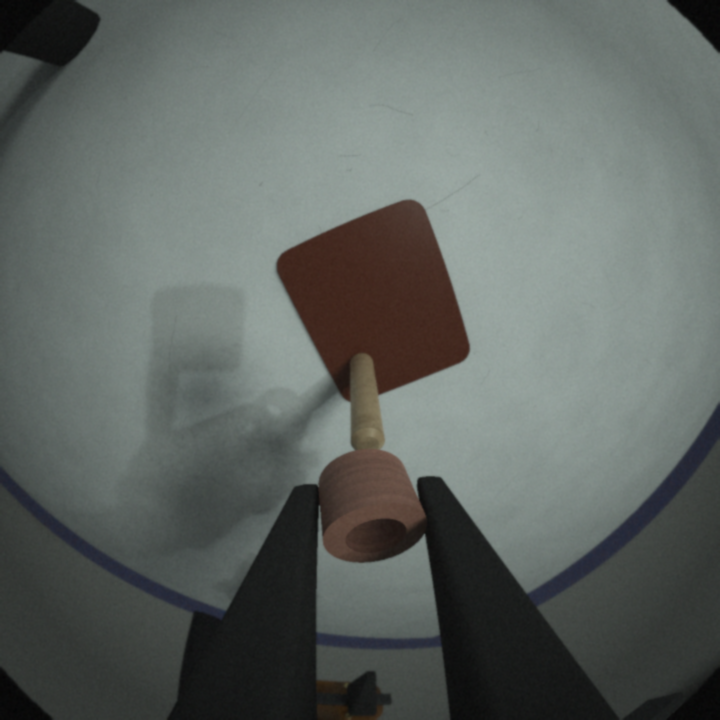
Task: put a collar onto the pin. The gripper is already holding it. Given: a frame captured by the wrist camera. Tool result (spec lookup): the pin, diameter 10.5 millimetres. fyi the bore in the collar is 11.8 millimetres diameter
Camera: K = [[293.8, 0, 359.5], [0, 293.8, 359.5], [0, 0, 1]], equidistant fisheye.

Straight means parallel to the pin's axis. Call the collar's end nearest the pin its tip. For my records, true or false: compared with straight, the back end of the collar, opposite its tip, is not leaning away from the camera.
True

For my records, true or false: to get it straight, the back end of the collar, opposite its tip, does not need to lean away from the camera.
False

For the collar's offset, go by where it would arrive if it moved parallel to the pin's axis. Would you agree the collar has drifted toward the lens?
Yes

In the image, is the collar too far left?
Yes

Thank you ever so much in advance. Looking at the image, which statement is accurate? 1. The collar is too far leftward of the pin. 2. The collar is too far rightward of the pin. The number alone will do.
1

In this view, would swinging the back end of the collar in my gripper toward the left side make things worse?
No

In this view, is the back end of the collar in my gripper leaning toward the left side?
No

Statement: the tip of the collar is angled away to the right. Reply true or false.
false
